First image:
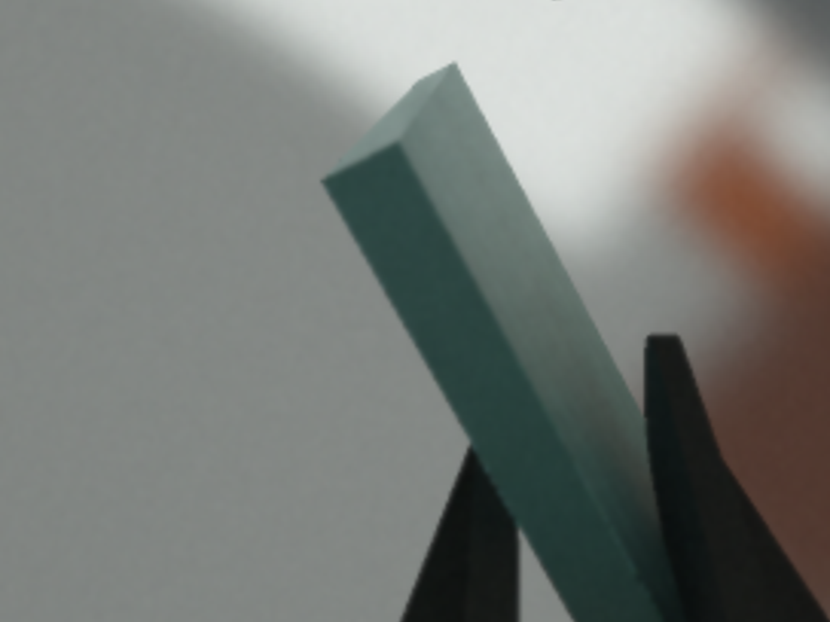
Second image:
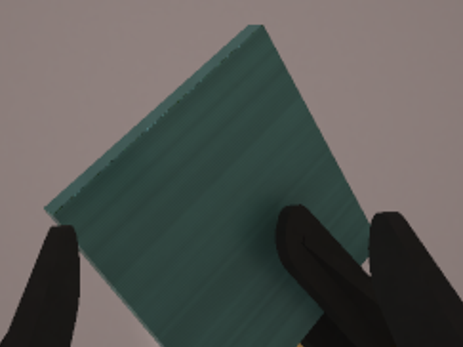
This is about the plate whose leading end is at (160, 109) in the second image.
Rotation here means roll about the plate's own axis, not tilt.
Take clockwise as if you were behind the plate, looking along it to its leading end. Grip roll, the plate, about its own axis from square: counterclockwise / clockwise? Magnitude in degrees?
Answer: 25° counterclockwise

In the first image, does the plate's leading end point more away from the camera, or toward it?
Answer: Away
